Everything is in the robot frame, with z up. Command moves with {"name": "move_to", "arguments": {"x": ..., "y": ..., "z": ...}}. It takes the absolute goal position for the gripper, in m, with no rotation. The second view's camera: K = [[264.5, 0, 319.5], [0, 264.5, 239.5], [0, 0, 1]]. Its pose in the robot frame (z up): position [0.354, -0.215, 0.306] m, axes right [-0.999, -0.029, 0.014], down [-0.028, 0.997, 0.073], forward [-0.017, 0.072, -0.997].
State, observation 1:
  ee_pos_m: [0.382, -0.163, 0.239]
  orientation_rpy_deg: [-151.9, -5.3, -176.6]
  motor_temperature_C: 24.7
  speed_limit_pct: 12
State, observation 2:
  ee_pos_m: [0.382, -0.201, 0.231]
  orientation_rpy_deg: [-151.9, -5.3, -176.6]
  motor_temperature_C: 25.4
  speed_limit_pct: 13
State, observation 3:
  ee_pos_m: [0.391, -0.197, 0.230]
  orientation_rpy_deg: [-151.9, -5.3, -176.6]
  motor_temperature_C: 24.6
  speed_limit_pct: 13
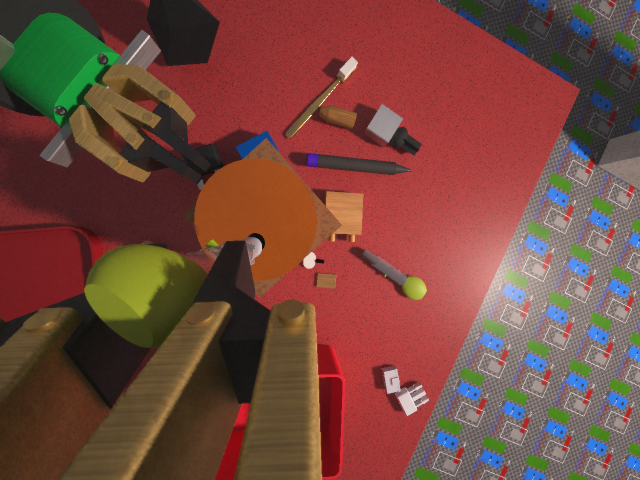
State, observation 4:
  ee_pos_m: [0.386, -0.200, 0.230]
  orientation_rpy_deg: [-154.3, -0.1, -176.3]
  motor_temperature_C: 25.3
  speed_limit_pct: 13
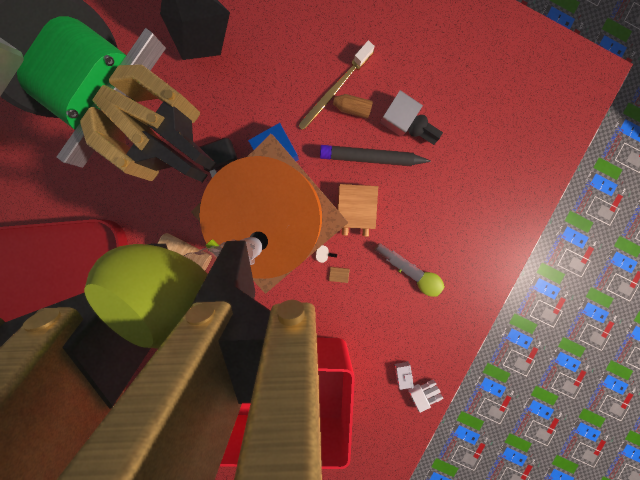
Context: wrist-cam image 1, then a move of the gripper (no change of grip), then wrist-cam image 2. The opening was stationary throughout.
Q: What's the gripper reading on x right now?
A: 0.386 m
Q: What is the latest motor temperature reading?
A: 25.3 C
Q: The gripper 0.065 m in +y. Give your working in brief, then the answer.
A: Now at [0.386, -0.200, 0.230]
Move by [0.000, 0.065, 0.000]
x: 0.386 + 0.000 = 0.386
y: -0.200 + 0.065 = -0.135
z: 0.230 + 0.000 = 0.230
Answer: {"name": "move_to", "arguments": {"x": 0.386, "y": -0.135, "z": 0.230}}
